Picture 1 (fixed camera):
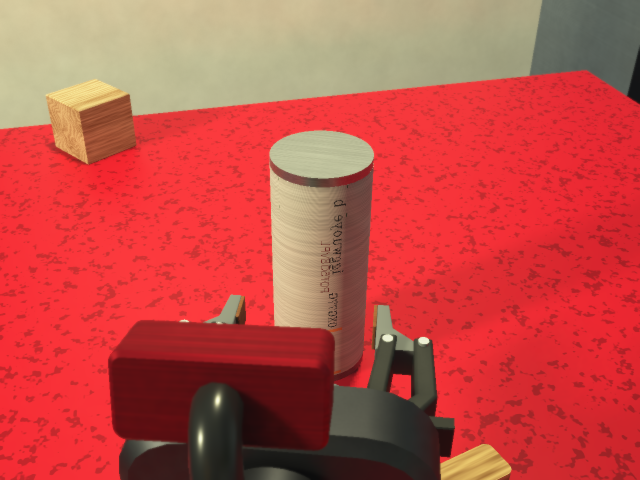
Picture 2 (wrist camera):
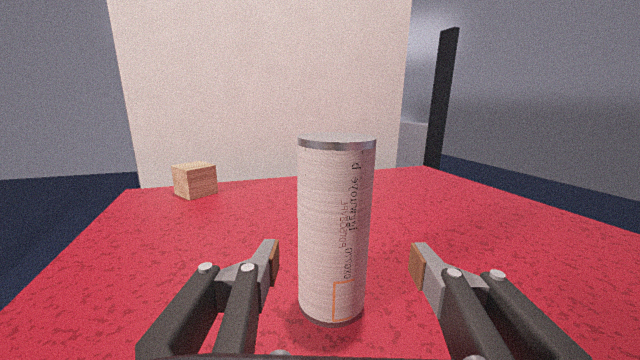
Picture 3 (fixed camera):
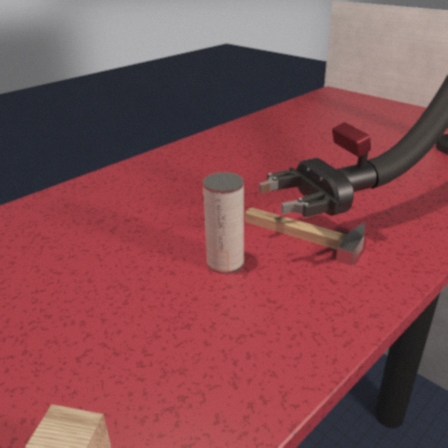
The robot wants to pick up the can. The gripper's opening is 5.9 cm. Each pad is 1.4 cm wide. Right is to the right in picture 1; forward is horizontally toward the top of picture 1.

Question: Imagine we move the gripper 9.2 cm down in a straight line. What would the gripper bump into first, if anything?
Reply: The hammer
